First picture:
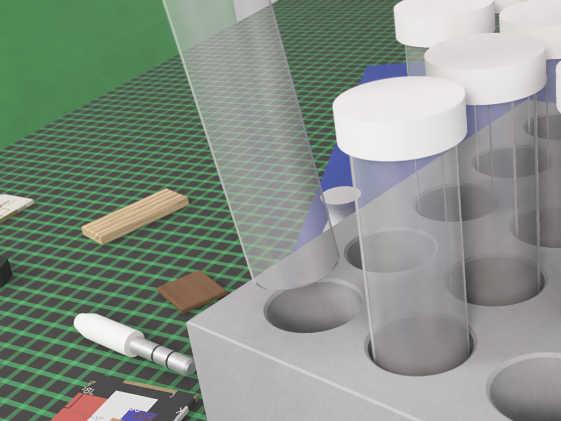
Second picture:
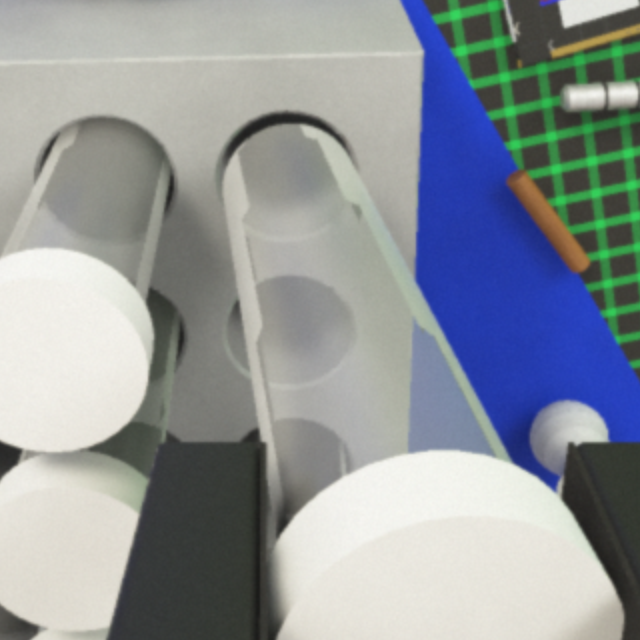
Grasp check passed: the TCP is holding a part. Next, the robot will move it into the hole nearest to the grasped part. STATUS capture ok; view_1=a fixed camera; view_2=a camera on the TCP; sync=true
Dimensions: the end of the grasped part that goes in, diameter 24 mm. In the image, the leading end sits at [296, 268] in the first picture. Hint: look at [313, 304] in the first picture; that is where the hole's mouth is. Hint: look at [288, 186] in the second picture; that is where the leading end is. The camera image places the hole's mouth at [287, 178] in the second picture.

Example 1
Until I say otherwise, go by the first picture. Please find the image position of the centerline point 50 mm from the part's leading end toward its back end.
[244, 93]

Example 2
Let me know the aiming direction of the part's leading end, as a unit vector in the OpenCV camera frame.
[0.26, 0.87, 0.42]

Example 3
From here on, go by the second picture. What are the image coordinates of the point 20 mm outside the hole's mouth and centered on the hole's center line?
[289, 223]

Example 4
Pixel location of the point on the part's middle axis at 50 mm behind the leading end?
[329, 306]

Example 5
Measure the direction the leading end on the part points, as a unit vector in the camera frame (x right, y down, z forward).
[-0.09, -0.34, 0.94]

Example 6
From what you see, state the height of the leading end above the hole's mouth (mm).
13.6 mm

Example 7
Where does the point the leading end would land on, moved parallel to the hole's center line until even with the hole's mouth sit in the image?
[287, 157]

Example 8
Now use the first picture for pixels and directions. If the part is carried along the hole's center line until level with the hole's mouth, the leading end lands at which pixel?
[302, 311]

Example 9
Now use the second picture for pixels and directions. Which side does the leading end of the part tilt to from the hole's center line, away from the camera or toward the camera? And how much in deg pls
Away, 4°

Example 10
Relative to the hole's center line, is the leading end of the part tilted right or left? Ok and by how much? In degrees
Left, 5°

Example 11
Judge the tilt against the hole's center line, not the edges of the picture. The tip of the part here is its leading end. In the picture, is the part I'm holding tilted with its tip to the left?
Yes

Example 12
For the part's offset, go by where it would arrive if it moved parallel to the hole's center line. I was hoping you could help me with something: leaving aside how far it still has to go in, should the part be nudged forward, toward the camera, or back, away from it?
back

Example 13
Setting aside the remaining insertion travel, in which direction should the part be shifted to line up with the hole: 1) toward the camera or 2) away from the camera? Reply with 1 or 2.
2

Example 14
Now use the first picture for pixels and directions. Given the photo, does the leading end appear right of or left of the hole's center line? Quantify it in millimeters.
Left, 3.2 mm

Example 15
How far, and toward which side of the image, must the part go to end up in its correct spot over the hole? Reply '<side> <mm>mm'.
right 3.2mm
